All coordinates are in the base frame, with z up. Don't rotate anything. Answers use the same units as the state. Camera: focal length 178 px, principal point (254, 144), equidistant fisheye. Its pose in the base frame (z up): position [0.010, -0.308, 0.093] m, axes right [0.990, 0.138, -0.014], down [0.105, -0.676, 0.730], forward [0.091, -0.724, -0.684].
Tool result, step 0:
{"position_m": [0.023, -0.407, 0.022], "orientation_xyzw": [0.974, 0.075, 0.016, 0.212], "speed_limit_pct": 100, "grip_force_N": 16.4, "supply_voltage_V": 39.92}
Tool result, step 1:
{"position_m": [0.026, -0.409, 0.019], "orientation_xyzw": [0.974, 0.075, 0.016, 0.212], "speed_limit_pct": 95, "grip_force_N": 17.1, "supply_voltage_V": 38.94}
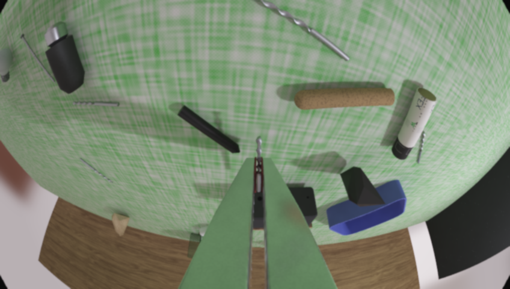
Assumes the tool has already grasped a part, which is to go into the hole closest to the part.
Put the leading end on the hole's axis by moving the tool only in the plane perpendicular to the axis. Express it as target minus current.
[0.001, 0.000, -0.004]

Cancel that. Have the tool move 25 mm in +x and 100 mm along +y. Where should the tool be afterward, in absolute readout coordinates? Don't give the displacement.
[0.051, -0.309, 0.019]

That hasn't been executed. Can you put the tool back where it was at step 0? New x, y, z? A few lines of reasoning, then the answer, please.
Now at [0.026, -0.409, 0.019]
Move by [-0.003, 0.002, 0.003]
x: 0.026 - 0.003 = 0.023
y: -0.409 + 0.002 = -0.407
z: 0.019 + 0.003 = 0.022
=> [0.023, -0.407, 0.022]
